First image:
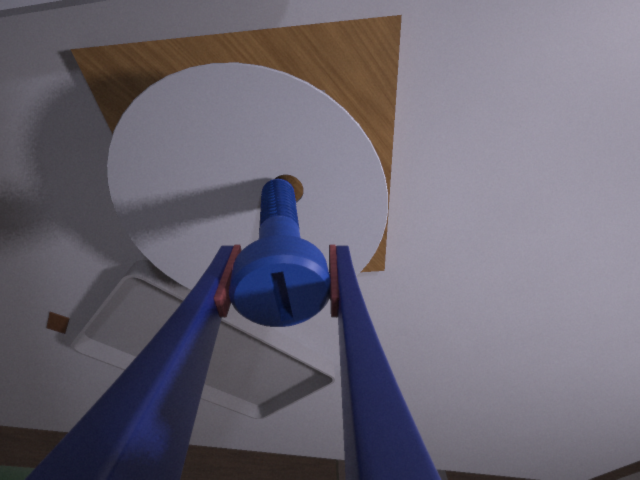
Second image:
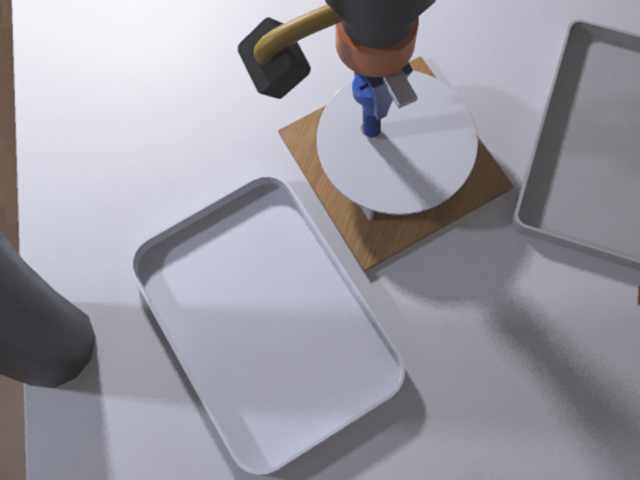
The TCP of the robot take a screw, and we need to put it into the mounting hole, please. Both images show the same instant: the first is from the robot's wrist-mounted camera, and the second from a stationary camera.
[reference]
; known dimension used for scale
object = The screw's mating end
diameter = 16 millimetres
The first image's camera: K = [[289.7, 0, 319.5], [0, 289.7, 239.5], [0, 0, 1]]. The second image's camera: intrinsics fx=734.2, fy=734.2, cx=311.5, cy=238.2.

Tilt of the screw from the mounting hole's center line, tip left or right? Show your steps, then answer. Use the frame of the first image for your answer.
Tip at (277, 193)
50 mm back along its center line: (280, 261)
If it were straight, that would be at (260, 261)
The difference has a component of 19.1 px right
At about 2.97 px/mm, that's 19.1 / 2.97 = 6.4 mm
Its back end leans asin(6.4 / 50) = 7° that way, so its tip points left
Answer: left
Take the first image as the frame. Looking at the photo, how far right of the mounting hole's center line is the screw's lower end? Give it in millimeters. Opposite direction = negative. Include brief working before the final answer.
Tip at (277, 193), mounting hole at (286, 190)
Gap along the axis ≈ 3.3 mm
Pushed straight in, it lands at (278, 190)
Its miss has a component of 7.9 px left
Scale that way ≈ 2.08 px/mm
Offset = 7.9 / 2.08 = 3.8 mm
Answer: -3.8
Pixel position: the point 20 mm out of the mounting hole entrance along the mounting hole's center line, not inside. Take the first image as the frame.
(282, 211)
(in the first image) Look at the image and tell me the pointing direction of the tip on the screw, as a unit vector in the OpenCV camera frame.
[-0.13, -0.59, 0.80]
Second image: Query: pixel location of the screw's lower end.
(372, 130)
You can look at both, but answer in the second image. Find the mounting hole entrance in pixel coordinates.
(370, 128)
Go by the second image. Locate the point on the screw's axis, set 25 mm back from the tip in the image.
(371, 114)
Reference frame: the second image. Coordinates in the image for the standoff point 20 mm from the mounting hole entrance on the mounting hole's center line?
(371, 117)
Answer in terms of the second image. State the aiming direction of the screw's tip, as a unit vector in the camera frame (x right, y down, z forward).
[0.09, 0.43, 0.90]
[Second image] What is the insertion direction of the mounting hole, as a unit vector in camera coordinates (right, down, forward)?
[0.03, 0.32, 0.95]
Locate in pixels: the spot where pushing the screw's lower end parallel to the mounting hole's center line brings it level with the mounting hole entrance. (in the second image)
(371, 132)
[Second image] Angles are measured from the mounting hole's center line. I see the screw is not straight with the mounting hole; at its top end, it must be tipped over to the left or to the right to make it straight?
It must be tipped to the right.
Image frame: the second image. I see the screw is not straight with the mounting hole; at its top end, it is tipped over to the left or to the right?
It is tipped to the left.
